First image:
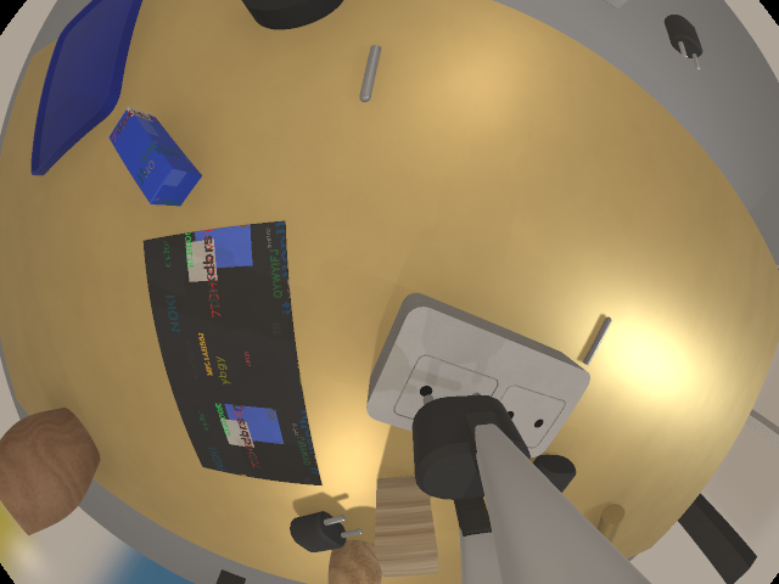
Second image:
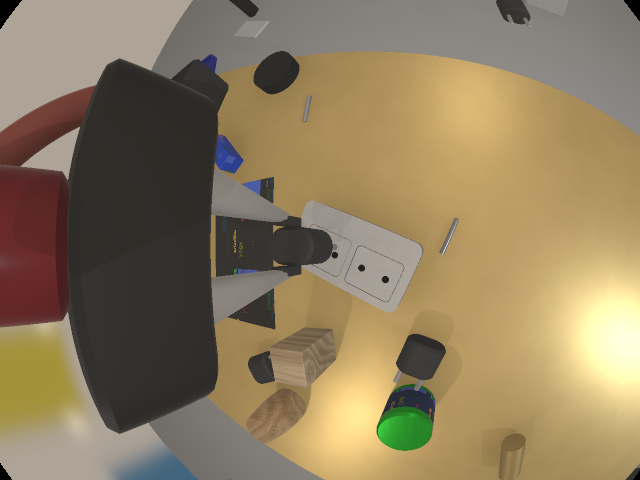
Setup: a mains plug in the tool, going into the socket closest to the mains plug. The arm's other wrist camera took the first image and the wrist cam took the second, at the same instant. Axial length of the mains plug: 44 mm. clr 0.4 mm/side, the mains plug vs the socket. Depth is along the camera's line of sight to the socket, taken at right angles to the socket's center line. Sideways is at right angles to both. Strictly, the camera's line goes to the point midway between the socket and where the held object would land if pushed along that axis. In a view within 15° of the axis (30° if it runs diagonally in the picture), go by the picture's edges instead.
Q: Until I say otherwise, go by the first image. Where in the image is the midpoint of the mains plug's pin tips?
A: x=452, y=397
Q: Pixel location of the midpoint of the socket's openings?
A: x=446, y=397
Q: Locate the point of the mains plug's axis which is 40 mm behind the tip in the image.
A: x=473, y=467
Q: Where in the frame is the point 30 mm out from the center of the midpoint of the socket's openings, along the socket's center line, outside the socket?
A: x=462, y=445
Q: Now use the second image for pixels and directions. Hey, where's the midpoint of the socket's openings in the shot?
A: x=324, y=249
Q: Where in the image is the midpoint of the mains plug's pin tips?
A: x=323, y=246
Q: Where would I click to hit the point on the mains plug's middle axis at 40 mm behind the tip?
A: x=291, y=246
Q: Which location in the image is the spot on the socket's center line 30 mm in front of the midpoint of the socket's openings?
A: x=304, y=250
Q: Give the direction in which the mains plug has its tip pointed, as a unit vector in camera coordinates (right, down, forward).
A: [0.48, 0.01, 0.88]
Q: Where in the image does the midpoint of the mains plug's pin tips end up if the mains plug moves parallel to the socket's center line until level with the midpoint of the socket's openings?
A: x=325, y=246
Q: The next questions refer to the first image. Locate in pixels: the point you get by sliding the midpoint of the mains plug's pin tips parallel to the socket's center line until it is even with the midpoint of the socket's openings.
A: x=450, y=392
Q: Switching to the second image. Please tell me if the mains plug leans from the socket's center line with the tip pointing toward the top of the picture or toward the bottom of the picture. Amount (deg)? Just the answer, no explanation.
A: down, 1°
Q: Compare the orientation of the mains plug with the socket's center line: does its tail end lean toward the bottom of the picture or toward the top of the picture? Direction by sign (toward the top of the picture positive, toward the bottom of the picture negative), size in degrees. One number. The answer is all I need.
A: 1
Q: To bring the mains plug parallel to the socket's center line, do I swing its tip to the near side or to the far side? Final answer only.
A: far side
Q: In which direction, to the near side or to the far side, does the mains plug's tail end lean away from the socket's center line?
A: far side
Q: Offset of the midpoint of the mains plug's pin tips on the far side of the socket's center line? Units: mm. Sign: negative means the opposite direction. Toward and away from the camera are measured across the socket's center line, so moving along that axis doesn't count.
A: -1.4
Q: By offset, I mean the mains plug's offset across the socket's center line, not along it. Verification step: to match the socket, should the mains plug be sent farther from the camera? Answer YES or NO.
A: YES
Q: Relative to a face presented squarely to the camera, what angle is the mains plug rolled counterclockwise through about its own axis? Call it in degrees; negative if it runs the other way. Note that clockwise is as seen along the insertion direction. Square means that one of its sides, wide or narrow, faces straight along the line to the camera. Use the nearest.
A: 1
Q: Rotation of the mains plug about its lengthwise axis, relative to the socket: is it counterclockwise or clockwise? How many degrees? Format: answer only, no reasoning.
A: counterclockwise, 23°
